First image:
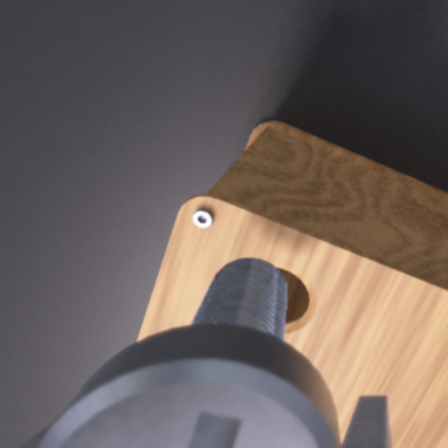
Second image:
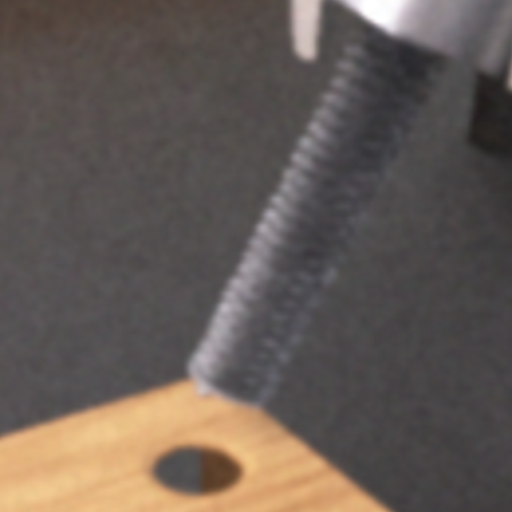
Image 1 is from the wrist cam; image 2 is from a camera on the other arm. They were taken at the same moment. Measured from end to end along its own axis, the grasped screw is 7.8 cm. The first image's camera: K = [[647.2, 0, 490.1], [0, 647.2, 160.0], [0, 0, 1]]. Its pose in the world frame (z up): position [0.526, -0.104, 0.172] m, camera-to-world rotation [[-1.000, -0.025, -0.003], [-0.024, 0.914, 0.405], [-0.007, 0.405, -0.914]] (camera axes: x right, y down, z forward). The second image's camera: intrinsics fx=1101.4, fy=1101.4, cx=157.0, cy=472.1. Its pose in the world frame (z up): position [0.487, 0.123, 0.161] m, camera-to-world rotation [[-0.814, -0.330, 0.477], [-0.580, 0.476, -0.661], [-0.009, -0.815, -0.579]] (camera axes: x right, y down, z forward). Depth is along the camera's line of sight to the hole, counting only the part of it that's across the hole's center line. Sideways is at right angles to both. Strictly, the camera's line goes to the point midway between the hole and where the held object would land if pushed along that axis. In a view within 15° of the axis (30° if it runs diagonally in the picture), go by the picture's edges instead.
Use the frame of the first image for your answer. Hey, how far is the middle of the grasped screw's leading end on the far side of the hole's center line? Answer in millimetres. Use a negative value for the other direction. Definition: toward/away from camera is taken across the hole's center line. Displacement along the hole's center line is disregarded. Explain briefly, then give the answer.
The first image: tip at (248, 292), hole at (272, 298)
The second image: tip at (227, 386), hole at (198, 464)
Let g be the gap along the axis, d the offset away from the first image's camera, and s the offset to the right in the first image
s ≈ -5.3 mm
In the first image it looks 0.8 mm out along the axis: 0.64 g + 0.77 d + 0.02 s = 0.8
In the second image it looks 14.1 mm out along the axis: 0.82 g - 0.26 d - 0.51 s = 14.1
Solving: g = 11.3 mm, d = -8.2 mm
Answer: -8.2
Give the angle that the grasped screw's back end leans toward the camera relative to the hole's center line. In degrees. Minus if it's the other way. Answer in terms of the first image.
+24
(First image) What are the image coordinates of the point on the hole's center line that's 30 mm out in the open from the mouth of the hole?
(223, 392)
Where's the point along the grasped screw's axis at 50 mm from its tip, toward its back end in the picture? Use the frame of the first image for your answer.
(220, 394)
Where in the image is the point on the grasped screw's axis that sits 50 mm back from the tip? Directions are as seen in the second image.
(362, 124)
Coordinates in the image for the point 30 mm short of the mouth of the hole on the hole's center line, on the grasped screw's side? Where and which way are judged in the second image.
(200, 314)
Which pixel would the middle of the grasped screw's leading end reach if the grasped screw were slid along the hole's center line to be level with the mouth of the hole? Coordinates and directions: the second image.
(225, 438)
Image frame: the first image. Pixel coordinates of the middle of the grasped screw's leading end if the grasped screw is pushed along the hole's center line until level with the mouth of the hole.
(265, 263)
